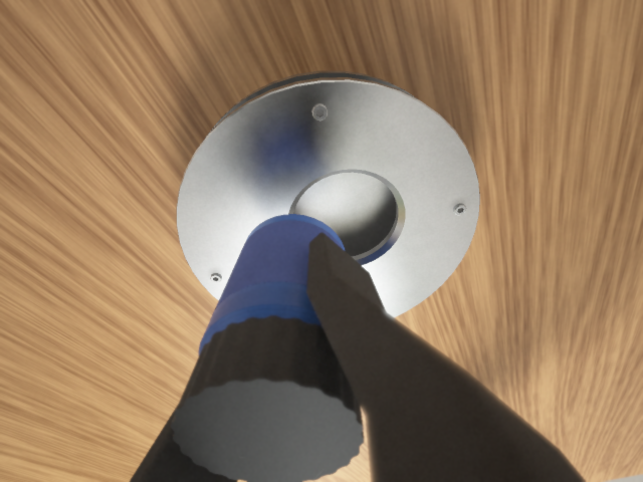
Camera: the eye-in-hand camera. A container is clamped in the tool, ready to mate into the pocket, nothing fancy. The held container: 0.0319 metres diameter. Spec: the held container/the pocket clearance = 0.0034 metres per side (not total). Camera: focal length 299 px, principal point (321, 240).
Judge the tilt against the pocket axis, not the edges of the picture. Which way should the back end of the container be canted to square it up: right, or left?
It should be canted right.
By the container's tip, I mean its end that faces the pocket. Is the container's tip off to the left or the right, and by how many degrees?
The right, 3°
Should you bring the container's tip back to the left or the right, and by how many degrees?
The left, 3°
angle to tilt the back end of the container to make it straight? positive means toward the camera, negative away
-8°
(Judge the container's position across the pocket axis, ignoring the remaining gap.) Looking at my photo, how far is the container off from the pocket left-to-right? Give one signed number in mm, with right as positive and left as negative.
-19 mm
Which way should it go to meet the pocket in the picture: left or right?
Right
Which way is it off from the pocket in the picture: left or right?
Left
